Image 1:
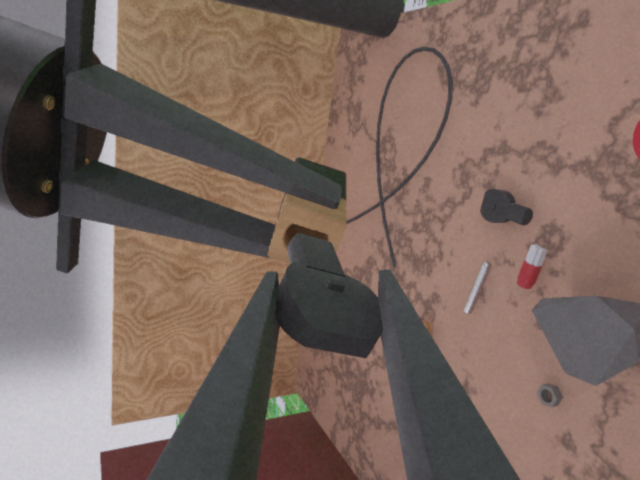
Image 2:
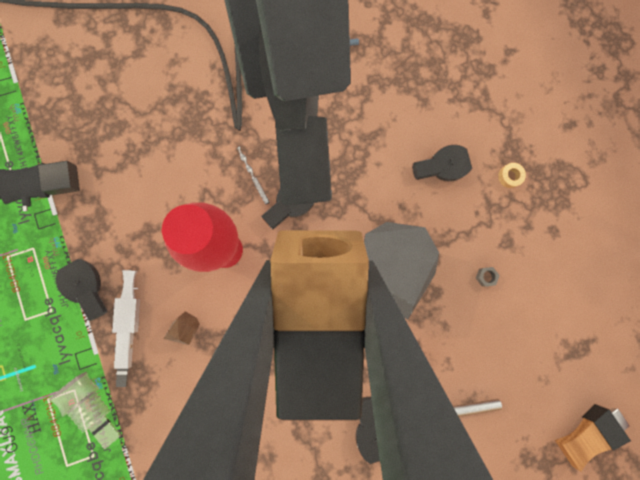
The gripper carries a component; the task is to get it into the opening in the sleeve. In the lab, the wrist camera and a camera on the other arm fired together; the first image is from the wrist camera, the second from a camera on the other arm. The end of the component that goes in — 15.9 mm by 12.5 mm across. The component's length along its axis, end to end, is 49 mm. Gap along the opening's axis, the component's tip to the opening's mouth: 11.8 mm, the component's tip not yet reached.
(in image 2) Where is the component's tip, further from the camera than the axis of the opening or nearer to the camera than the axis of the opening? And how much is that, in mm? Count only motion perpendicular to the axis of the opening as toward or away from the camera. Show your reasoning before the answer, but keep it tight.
Image 2: tip at [302, 202], opening at [319, 245]
Image 1: tip at [309, 247], opening at [306, 240]
Let g be the gap along the axis, d the offset away from image 2's camera, and s the offset to the right in image 2
s ≈ -4.6 mm
In image 2 it looks 11.3 mm out along the axis: 0.93 g + 0.36 d + 0.01 s = 11.3
In image 1 it looks 1.6 mm across the axis (right is positive): 0.99 d - 0.16 s = 1.6
Solving: g = 11.9 mm, d = 0.9 mm
So: Further, 0.9 mm
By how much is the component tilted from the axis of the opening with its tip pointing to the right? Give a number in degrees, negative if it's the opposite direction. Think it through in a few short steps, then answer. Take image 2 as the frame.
Tip at [302, 202]
20 mm back along its center line: [296, 125]
If it were straight, that would be at [302, 125]
The difference has a component of 5.7 px to the left
At about 3.92 px/mm, that's 5.7 / 3.92 = 1.5 mm
Its tail end leans asin(1.5 / 20) = 4° that way, so its tip points to the right
So: 4
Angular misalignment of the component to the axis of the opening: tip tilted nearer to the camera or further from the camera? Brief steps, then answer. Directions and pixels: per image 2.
If it were straight, the component would be seen about 74° from end-on
It's seen about 87° from end-on
Its tail end leans 87 - 74 = 13° further from the camera, so its tip points nearer to the camera
So: Nearer
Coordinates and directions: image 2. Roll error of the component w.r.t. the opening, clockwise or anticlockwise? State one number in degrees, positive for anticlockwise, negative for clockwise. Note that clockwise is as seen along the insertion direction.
-5
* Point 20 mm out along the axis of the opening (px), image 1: [302, 270]
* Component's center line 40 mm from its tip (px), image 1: [333, 320]
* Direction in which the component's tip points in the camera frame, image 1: [-0.18, -0.49, 0.85]
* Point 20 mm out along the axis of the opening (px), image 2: [320, 172]
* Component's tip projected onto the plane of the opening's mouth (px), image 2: [303, 244]
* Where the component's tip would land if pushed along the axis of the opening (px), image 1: [311, 231]
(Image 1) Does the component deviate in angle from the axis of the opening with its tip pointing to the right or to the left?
Left
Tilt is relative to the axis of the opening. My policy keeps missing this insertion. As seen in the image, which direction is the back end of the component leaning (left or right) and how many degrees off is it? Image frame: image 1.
Right, 13 degrees
